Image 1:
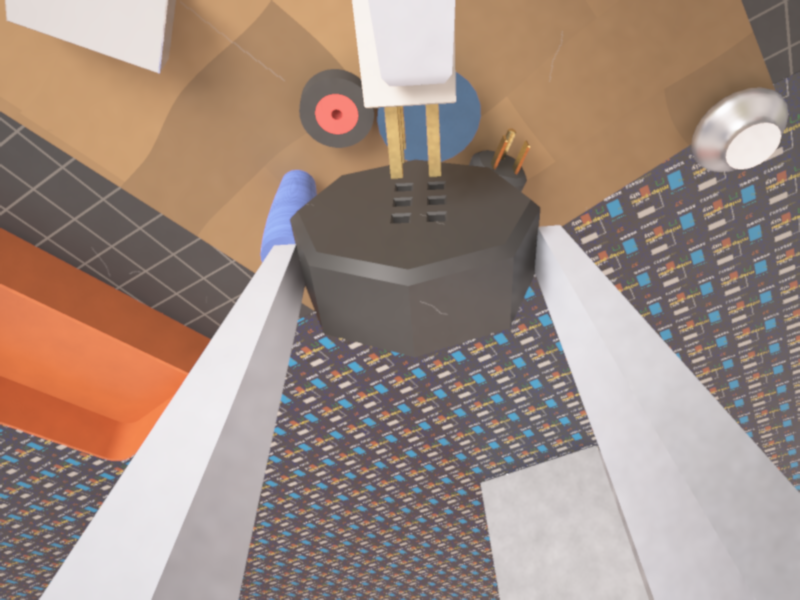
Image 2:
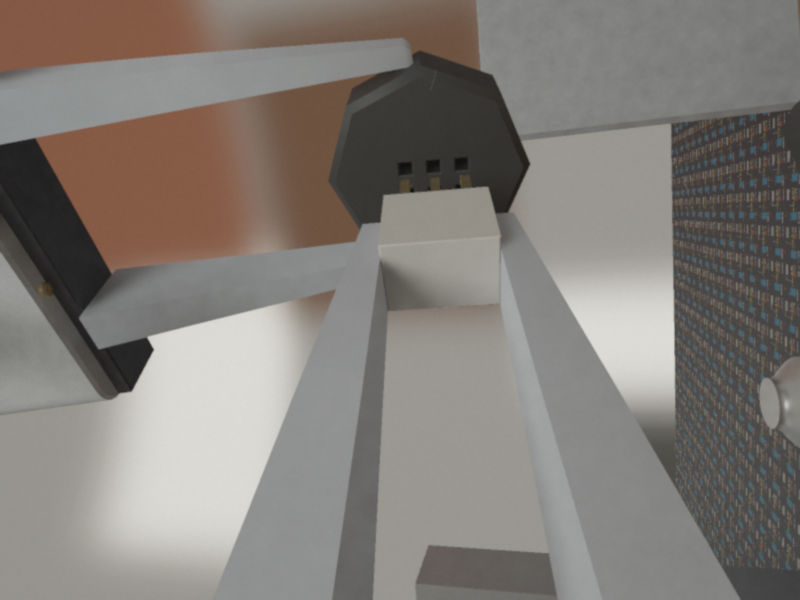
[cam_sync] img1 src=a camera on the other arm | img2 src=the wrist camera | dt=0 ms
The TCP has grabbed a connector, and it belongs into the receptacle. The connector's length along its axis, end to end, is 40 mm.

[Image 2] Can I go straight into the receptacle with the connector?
Yes. It's lined up and straight, so slide it straight in.
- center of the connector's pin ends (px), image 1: (417,160)
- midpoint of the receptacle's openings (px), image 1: (419,201)
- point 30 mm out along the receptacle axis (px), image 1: (410,65)
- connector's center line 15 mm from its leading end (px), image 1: (412,90)
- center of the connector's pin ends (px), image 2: (435,195)
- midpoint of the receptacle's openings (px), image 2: (434,180)
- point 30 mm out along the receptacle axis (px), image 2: (438,230)
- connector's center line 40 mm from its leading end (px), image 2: (441,275)
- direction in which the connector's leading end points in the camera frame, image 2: [0.01, -0.58, 0.81]
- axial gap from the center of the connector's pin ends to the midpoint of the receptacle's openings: 10.0 mm
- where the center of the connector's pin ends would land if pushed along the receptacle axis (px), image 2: (434,180)
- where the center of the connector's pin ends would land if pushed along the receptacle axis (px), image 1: (419,201)

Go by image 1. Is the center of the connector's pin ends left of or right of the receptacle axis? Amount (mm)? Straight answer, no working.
0.0 mm
